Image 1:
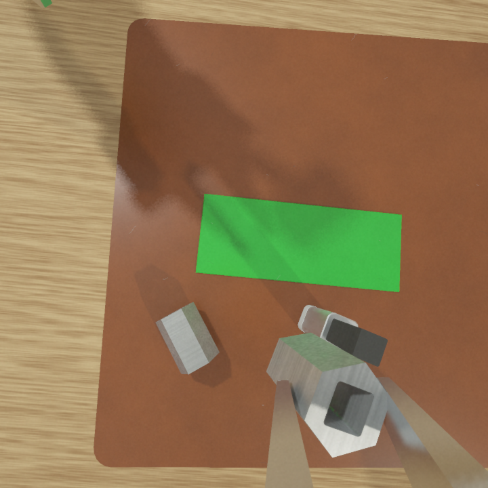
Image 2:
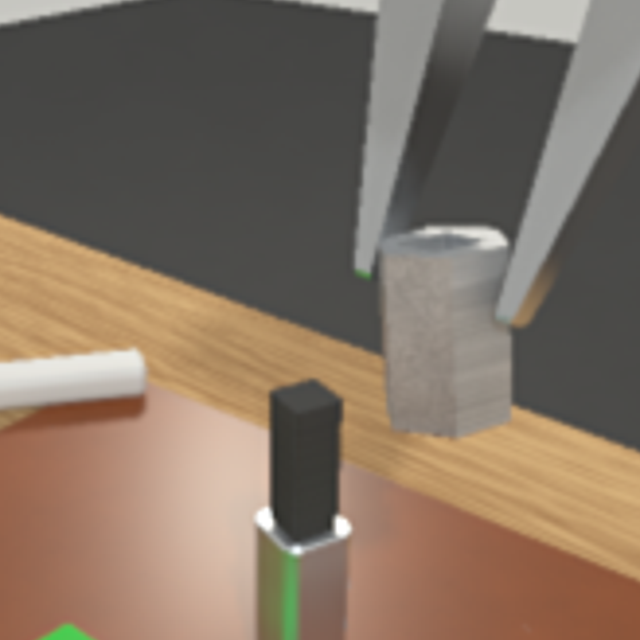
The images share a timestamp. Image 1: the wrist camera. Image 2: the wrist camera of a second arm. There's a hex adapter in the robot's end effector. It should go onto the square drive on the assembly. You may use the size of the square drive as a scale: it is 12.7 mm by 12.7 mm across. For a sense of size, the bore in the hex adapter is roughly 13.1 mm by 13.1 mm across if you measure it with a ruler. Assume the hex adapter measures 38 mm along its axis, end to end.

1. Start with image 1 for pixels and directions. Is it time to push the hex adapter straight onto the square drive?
Not yet. Swing the hex adapter's rear end 9.2° left and 3.8° toward the top of the picture, pivoting on its leading end. Move the hex adapter 32.7 mm right and 5.7 mm toward the top of the picture. Then push it straight on.
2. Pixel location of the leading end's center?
[298, 364]
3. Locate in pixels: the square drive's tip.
[370, 347]
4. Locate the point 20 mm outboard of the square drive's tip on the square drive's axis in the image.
[396, 359]
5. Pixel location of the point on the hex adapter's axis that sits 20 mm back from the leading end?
[320, 384]
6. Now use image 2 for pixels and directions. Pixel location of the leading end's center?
[446, 414]
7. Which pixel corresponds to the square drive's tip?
[306, 395]
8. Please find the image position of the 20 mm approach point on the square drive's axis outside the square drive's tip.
[308, 315]
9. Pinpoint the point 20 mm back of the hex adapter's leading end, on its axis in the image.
[444, 325]
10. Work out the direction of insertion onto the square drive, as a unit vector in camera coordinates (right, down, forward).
[0.01, 0.87, 0.48]
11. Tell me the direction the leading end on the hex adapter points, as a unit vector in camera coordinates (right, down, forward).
[0.10, 0.93, 0.34]
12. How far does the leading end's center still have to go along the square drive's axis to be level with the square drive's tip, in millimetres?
3.4 mm
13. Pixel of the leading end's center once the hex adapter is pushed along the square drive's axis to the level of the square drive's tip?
[445, 428]
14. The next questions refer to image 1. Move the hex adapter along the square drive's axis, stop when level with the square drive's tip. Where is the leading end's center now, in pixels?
[296, 362]
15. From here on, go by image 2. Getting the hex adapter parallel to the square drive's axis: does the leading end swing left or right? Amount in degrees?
5.9° left
